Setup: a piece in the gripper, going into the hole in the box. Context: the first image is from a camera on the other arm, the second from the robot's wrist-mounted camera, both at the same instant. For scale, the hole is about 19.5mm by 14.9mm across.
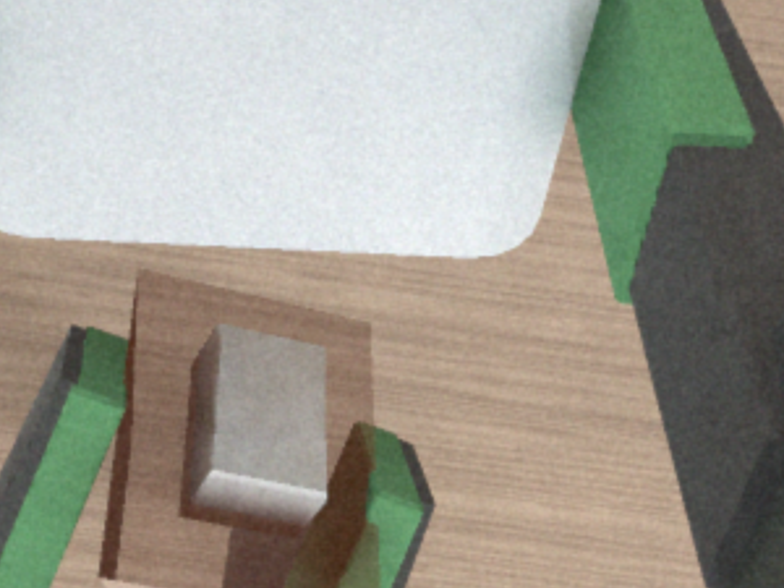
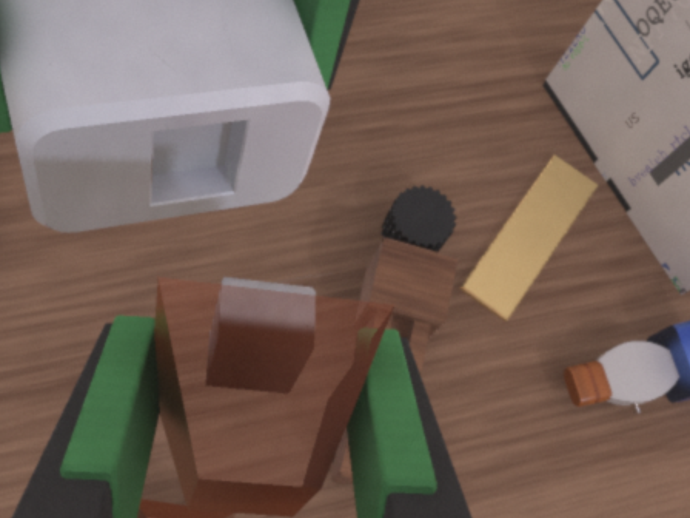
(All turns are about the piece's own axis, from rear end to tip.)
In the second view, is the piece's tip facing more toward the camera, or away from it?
Away
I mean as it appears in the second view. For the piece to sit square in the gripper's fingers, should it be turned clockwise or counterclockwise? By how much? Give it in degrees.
Counterclockwise, 8 deg
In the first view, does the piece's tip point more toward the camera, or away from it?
Toward
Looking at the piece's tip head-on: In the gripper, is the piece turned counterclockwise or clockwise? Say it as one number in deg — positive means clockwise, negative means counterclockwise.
-8
